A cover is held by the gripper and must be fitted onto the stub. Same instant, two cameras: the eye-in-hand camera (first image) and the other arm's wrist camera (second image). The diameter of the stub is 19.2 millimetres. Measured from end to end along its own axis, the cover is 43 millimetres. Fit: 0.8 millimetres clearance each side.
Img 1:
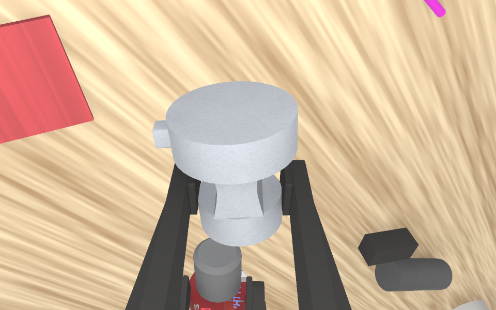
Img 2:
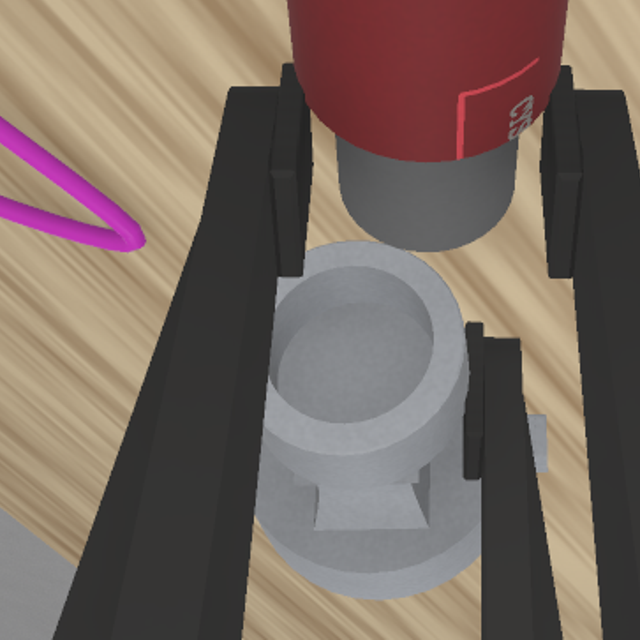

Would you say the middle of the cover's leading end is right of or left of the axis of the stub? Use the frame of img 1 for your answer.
Right
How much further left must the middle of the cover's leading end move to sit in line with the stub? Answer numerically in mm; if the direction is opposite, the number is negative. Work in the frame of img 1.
9.2
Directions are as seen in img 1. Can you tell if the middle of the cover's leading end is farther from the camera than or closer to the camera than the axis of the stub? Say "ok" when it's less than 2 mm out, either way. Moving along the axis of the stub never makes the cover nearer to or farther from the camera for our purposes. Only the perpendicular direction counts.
Closer
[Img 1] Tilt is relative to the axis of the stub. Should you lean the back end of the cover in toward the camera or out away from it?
toward
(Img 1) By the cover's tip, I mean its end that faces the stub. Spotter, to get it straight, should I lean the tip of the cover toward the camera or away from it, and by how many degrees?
Away from the camera, 4.6°
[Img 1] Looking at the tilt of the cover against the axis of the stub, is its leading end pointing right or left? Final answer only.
Right
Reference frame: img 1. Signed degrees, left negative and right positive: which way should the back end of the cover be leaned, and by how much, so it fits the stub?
+4.3°
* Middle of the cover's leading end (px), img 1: x=241, y=217
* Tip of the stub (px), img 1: x=217, y=251
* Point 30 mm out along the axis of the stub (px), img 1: x=215, y=197
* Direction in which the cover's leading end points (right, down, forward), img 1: [0.06, 0.82, 0.56]
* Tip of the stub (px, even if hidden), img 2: x=427, y=188
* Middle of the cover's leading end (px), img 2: x=348, y=342
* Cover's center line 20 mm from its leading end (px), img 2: x=366, y=405
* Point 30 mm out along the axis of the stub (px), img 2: x=426, y=324
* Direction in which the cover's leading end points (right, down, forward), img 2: [-0.05, -0.55, -0.83]
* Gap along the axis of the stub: 25.4 mm
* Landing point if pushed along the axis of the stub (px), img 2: x=339, y=226
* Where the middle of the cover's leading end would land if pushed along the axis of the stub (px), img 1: x=241, y=262
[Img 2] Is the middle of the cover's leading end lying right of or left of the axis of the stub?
Left
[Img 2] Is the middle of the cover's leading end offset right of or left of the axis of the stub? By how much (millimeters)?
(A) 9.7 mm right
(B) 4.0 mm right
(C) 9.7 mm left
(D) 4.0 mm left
C
